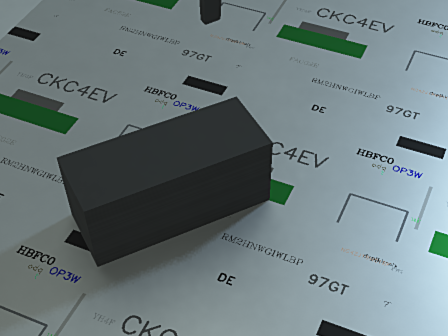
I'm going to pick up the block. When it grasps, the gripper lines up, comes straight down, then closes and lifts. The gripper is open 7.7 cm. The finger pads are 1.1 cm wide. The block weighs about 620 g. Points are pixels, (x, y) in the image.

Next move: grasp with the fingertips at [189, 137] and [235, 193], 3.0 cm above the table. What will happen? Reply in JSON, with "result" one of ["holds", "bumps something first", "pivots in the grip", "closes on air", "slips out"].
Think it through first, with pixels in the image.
Way in: clear.
The fingers overlap it by 3.9 cm from their tips.
Width at the pads: 6.3 cm
Once gripped, the pads press on it head-on.
Weight: about 620 g
Center of mass: [168, 179], 4.1 cm horizontally from the middle of where it's gripped
The pads can hold that.
Answer: {"result": "holds"}
